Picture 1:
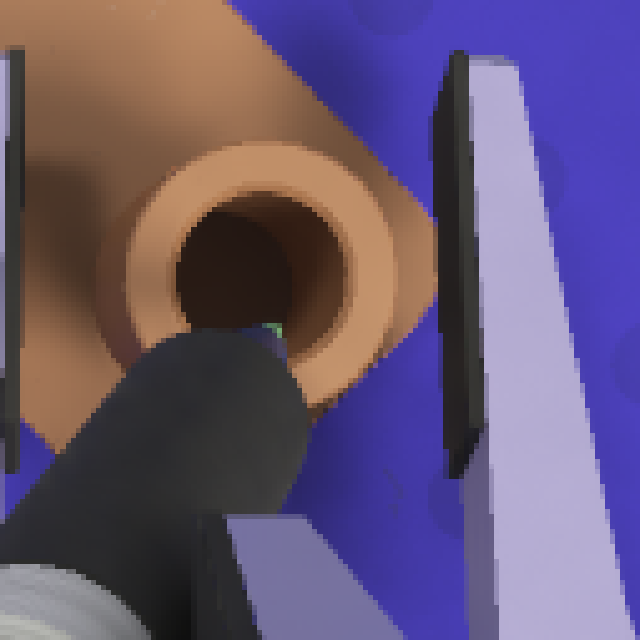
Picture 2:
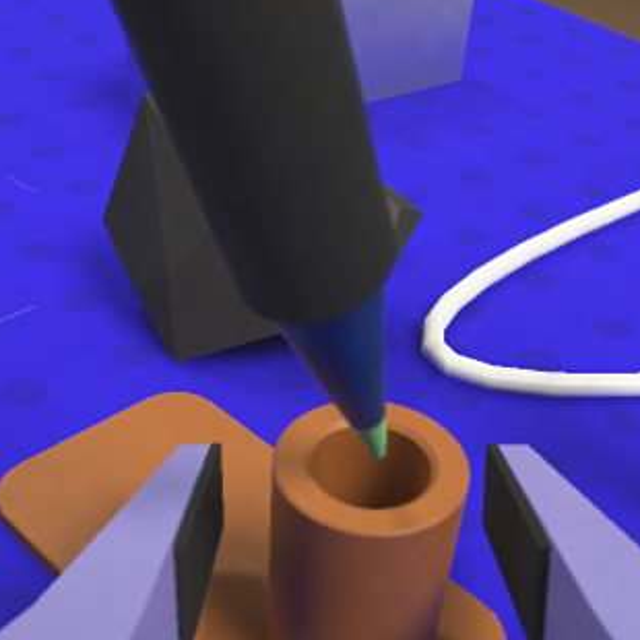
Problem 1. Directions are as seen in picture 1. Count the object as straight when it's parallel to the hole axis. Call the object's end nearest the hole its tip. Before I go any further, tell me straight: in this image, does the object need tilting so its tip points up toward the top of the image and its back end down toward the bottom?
No
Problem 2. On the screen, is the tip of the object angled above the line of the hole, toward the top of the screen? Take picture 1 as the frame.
Yes
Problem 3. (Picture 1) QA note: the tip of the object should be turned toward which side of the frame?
Left
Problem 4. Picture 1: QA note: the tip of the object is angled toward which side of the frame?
Right
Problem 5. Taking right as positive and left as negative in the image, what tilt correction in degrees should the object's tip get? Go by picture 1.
-16°
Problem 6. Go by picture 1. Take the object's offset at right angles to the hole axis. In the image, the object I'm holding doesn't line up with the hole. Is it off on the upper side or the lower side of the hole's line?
lower
